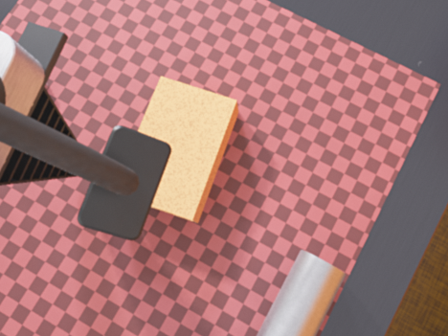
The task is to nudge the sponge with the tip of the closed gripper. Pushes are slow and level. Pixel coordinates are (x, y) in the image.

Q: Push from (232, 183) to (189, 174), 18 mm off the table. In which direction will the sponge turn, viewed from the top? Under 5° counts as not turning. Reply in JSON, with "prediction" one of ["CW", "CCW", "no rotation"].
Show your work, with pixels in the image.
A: In the image, it goes mostly left.
The center of mass is at (179, 149).
The push's line passes below the center of mass.
Pushing left, below the center of mass, turns it clockwise.
Answer: {"prediction": "CW"}
